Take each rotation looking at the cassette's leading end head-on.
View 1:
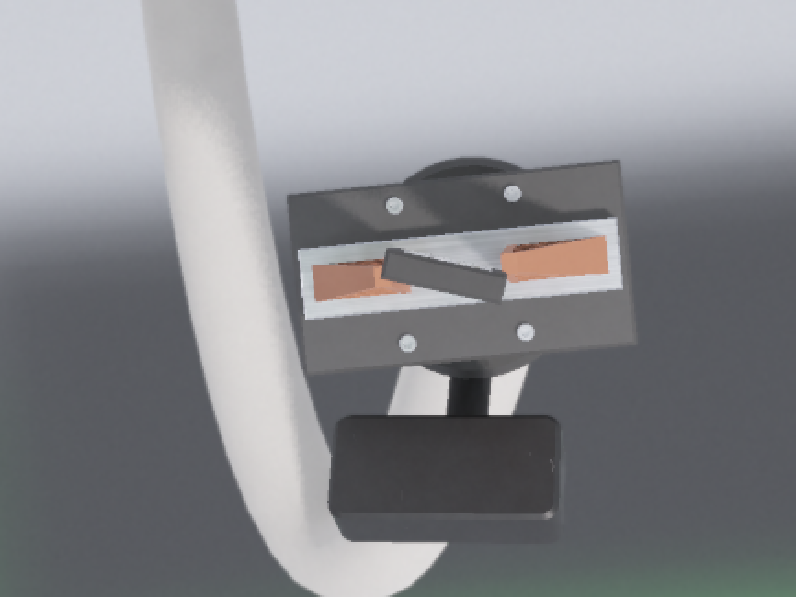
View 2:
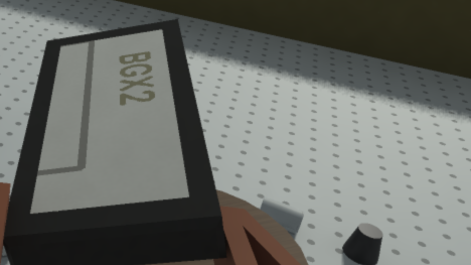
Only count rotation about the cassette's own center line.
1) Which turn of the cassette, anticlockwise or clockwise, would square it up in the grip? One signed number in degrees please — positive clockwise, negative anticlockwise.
-18.0
